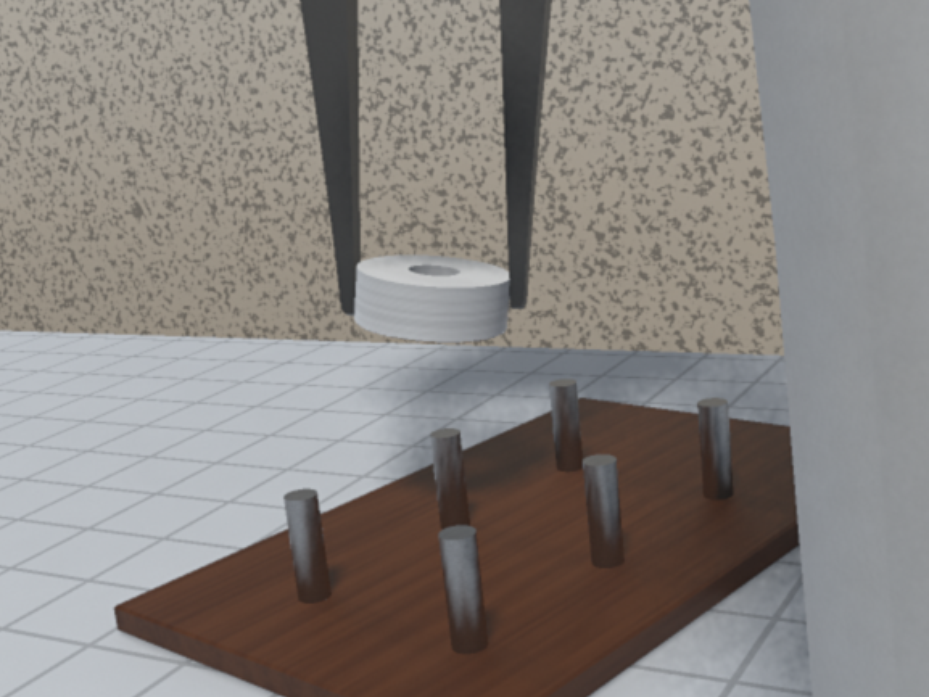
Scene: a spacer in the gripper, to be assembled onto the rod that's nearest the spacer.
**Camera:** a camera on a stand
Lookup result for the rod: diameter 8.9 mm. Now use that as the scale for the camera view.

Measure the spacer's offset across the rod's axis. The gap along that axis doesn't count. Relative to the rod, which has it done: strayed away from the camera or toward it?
away
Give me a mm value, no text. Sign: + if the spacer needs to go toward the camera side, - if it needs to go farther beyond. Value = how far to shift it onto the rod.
16.8
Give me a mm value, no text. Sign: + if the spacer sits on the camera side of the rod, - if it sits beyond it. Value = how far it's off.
-16.8
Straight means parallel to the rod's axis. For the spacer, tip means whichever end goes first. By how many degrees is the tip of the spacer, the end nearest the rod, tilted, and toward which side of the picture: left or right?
10° to the left
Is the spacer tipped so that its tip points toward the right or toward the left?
Its tip points toward the left.
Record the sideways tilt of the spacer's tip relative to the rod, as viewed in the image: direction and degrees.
Left, 10°
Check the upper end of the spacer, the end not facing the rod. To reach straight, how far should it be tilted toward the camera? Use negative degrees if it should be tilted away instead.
-2°
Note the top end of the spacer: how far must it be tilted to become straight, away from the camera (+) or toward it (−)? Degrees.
2°
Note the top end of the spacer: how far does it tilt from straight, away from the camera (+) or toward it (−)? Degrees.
-2°
